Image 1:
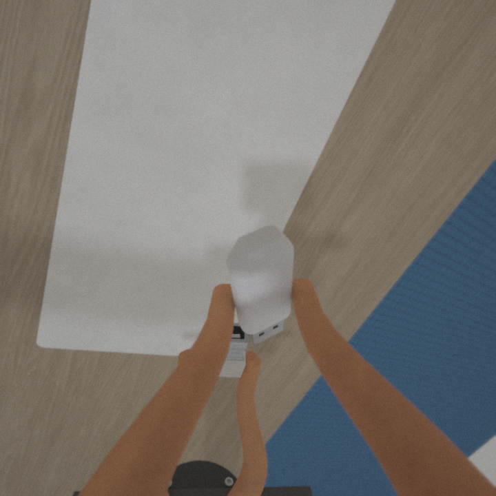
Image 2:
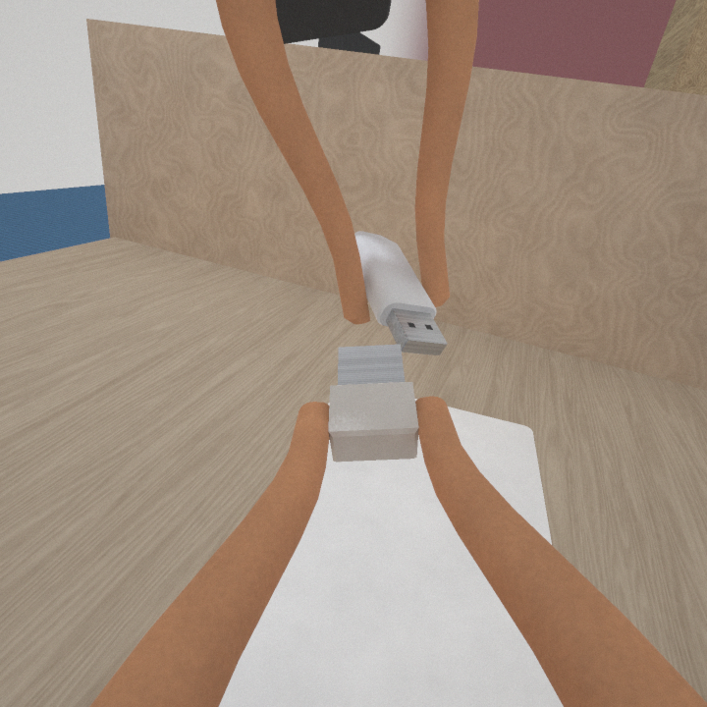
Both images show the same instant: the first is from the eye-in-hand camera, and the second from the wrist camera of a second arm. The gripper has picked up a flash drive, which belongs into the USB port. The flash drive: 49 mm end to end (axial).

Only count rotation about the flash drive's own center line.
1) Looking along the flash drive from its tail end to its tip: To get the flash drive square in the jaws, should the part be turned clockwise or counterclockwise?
clockwise
